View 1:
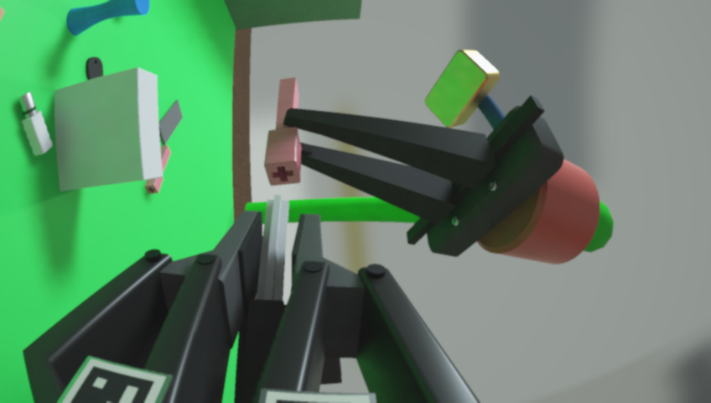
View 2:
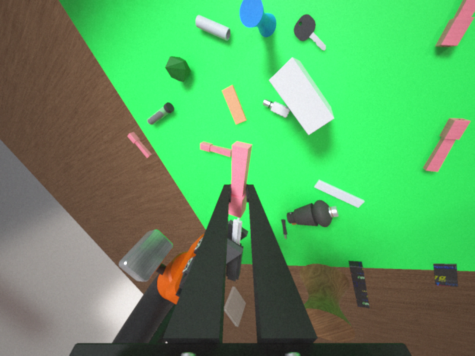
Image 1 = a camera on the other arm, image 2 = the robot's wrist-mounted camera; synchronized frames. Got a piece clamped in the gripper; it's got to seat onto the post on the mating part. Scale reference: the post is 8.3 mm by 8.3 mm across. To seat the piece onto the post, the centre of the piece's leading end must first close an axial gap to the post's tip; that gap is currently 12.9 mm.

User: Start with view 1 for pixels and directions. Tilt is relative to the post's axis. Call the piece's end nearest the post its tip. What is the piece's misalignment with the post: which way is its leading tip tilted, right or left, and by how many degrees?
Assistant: Right, 2 degrees
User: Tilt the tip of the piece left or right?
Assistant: Left
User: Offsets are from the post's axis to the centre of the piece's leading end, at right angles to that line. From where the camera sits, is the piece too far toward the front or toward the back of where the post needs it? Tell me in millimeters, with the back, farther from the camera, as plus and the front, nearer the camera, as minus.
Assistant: -1.7 mm
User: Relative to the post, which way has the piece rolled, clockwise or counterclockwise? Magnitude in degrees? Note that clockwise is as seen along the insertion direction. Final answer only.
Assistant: clockwise, 9°
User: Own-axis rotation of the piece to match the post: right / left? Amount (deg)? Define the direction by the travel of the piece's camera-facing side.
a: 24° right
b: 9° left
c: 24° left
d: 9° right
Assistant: d
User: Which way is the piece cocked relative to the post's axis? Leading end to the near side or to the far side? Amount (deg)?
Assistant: 0°
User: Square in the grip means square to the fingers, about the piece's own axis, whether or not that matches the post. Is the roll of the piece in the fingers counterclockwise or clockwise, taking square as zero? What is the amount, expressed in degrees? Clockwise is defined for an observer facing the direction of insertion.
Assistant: clockwise, 24°
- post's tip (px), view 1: (278, 200)
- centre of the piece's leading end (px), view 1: (282, 174)
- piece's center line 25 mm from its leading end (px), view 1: (285, 135)
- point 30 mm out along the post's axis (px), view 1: (284, 149)
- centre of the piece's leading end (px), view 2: (236, 211)
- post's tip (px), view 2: (237, 220)
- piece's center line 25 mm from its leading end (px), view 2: (238, 189)
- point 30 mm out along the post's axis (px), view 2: (240, 197)
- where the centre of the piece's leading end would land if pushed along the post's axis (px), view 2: (236, 220)
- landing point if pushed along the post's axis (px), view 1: (279, 198)
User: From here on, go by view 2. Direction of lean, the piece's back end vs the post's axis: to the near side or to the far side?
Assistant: far side
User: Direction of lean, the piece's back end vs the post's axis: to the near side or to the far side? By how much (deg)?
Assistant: far side, 2°
